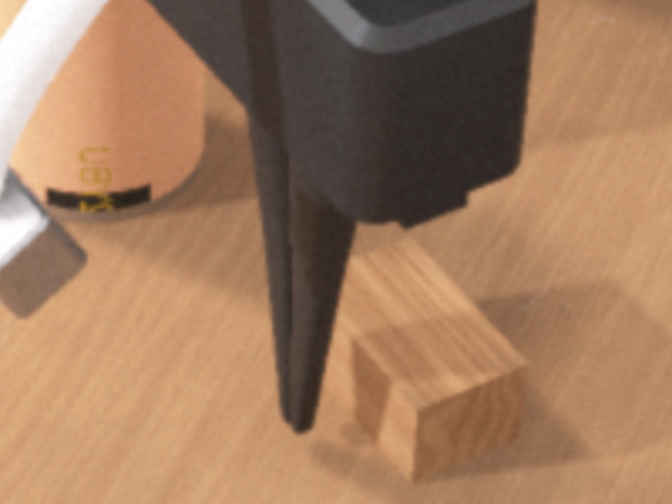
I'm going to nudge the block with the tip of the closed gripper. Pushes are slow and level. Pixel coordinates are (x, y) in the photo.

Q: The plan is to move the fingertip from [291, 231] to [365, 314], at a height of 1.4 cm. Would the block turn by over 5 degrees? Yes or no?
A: No
